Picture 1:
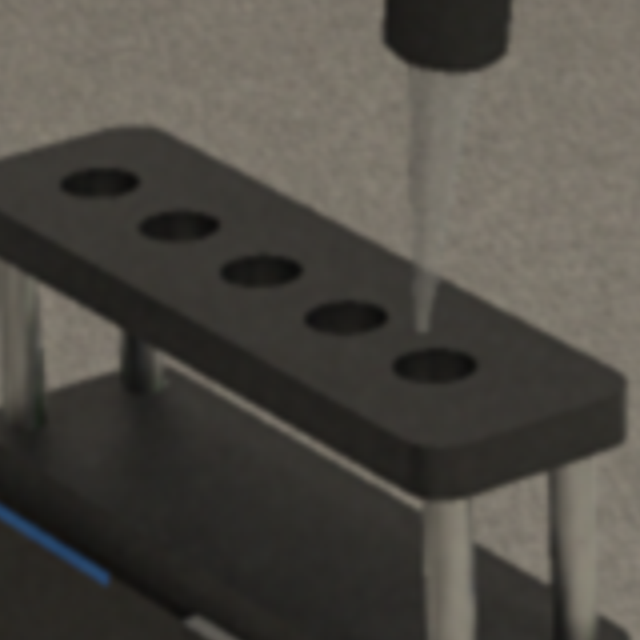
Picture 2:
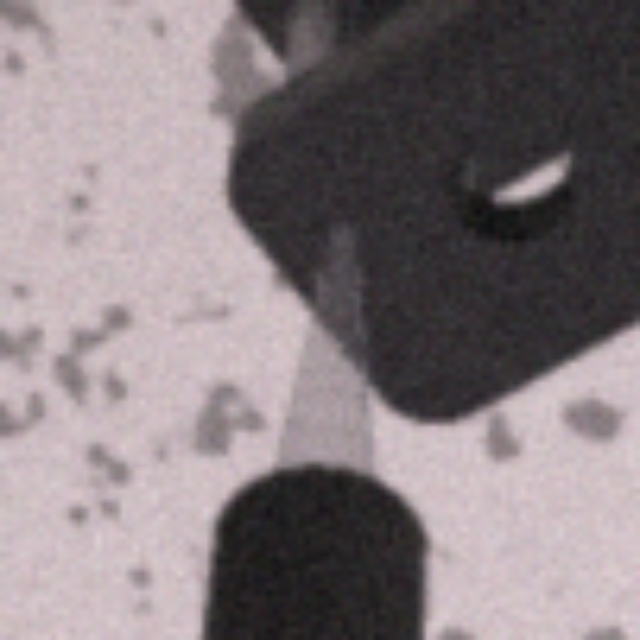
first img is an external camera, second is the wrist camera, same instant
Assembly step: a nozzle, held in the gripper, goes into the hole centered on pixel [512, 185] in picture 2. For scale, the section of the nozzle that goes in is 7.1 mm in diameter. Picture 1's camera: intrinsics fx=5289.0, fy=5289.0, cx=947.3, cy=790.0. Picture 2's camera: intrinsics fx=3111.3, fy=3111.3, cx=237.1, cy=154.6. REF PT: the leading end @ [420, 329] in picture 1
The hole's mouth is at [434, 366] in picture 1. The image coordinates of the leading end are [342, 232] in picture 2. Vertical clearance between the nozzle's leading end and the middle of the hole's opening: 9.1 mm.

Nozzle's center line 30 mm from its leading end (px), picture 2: [320, 541]
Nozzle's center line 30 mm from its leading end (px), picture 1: [444, 47]
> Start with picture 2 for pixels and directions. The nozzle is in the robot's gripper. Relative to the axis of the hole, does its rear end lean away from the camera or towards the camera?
Away
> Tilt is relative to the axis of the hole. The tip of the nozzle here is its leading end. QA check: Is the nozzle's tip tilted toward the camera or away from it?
The tip is tilted 6° toward the camera.
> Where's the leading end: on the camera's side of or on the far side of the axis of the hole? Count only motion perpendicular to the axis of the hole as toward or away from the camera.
Camera's side
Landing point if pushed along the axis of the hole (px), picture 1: [423, 413]
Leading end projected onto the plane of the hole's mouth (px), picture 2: [345, 166]
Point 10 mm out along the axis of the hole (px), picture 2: [516, 259]
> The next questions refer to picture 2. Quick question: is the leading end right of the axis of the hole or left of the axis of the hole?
Left
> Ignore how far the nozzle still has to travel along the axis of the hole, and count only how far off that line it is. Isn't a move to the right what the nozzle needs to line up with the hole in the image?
Yes
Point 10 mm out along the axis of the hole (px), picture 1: [431, 275]
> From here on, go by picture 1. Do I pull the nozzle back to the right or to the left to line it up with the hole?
right
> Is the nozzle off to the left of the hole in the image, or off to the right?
It's off to the left.
